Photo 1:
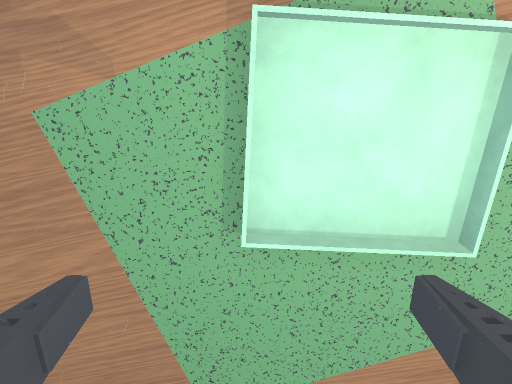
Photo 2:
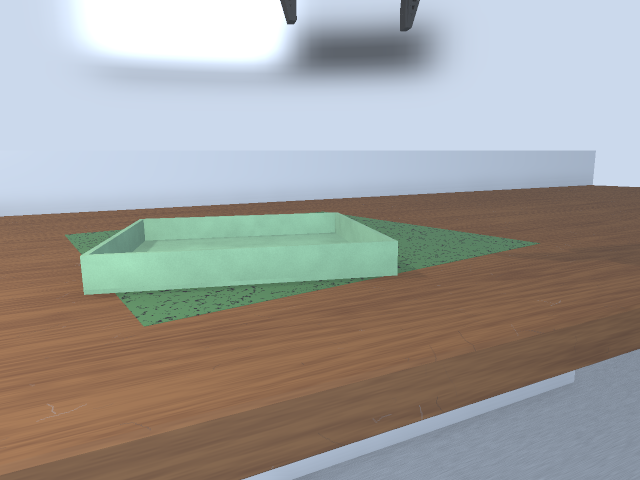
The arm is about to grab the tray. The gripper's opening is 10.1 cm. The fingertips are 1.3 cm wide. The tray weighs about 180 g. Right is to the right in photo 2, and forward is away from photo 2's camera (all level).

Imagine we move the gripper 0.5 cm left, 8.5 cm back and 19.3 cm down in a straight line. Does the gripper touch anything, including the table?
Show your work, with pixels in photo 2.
Path of the gripper's tip: (350, 26) to (351, 255)
Height above the table: 20.3 cm to 1.0 cm
Nothing is in the way.
Answer: No.
